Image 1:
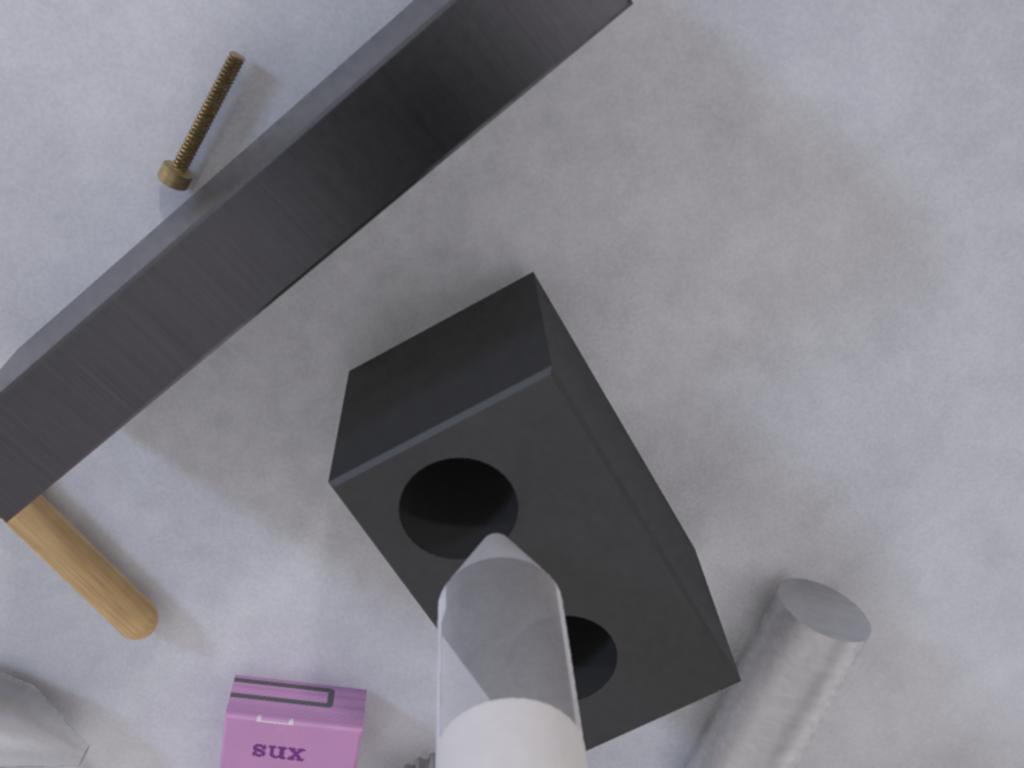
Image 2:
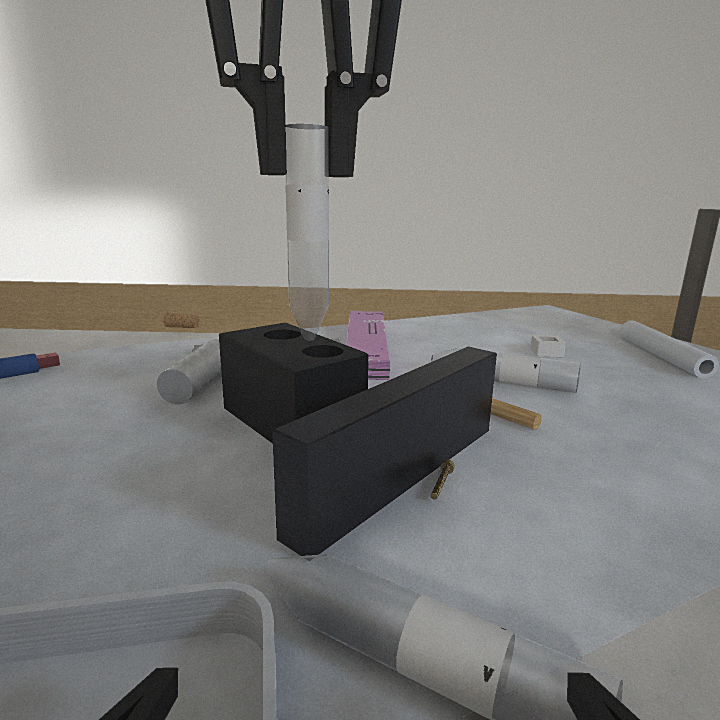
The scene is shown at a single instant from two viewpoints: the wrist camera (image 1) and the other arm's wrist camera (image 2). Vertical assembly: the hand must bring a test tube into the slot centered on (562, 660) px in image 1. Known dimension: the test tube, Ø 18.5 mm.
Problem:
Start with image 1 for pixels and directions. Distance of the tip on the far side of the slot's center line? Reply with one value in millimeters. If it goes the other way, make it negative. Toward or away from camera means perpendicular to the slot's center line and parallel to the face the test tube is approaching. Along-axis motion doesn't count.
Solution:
-29
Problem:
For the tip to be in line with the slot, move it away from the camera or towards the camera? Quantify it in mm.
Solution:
away, 29 mm
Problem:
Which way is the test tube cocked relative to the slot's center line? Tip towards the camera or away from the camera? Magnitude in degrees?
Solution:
0°
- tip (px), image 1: [496, 545]
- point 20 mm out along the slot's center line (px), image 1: [573, 742]
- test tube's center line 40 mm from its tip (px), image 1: [508, 720]
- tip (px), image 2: [309, 339]
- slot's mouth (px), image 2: [282, 334]
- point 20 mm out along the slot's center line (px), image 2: [281, 296]
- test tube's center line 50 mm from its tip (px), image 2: [307, 231]
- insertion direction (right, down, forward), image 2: [-0.02, 0.95, 0.31]
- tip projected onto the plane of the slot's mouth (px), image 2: [309, 349]
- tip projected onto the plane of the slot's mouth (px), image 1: [494, 528]
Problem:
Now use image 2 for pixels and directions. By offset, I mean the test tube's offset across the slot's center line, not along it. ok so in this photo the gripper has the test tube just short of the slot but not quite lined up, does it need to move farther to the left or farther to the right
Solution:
farther to the left
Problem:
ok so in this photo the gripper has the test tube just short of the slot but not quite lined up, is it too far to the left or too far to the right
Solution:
too far to the right
